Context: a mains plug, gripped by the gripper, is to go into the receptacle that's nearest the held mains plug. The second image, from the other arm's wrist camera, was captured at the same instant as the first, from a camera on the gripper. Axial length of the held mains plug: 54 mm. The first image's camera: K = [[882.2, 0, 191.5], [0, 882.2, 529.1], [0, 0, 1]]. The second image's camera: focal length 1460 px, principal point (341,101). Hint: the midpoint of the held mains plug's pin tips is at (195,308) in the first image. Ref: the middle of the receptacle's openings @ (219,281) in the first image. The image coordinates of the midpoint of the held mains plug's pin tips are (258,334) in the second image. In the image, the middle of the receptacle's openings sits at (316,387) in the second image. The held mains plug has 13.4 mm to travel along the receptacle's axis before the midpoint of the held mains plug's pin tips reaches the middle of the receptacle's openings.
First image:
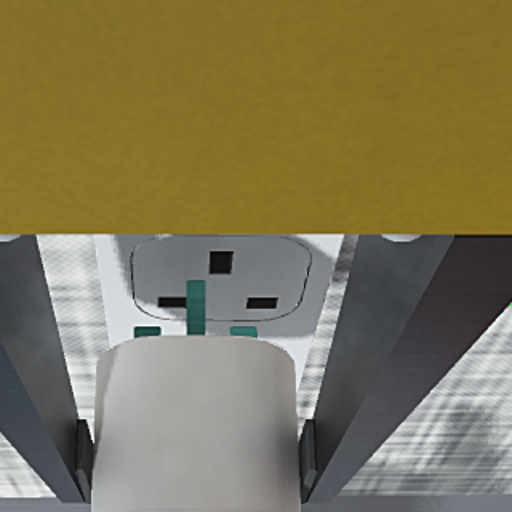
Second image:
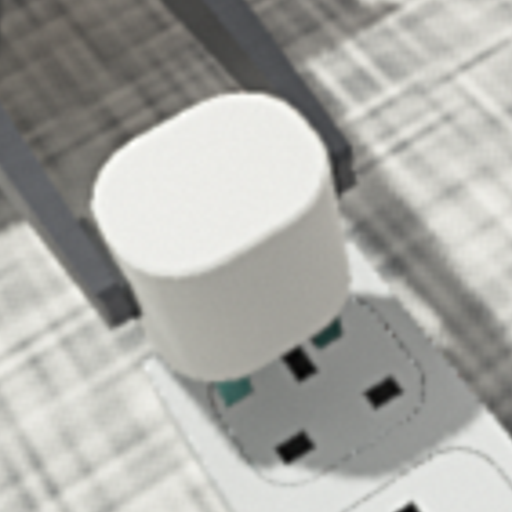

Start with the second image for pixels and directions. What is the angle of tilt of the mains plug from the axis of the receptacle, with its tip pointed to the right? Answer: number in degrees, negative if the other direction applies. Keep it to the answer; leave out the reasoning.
0
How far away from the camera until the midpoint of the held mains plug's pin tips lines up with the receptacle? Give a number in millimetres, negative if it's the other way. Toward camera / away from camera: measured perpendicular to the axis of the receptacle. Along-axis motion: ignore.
-8
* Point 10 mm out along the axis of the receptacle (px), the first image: (219,318)
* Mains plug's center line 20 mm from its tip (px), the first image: (195,390)
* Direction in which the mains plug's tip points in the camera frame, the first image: [0.00, -0.96, 0.29]
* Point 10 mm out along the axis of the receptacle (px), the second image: (309,363)
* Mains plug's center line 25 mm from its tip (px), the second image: (237,267)
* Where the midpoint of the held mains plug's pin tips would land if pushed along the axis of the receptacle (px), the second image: (268,366)
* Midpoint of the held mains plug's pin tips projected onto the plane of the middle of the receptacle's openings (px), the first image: (195,255)
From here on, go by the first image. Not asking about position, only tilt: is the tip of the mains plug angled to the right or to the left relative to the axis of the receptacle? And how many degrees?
0 degrees
